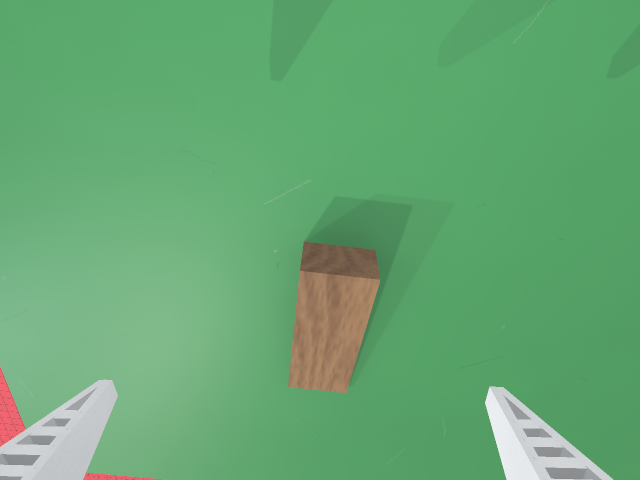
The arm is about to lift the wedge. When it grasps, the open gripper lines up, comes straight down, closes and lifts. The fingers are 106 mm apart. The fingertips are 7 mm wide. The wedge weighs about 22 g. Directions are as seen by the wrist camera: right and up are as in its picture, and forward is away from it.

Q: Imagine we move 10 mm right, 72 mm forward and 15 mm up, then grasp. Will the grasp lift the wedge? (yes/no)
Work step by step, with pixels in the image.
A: Open fingertips: (213, 300) and (445, 303)
Their height above the table: 5 mm
Way in: clear.
The fingers overlap it by 13 mm from their tips.
Width at the pads: 32 mm
Once gripped, the pads press on it about 5° from head-on.
Weight: about 22 g
Center of mass: (330, 315), 6 mm horizontally from the middle of where it's gripped
The pads can hold that.
Answer: yes
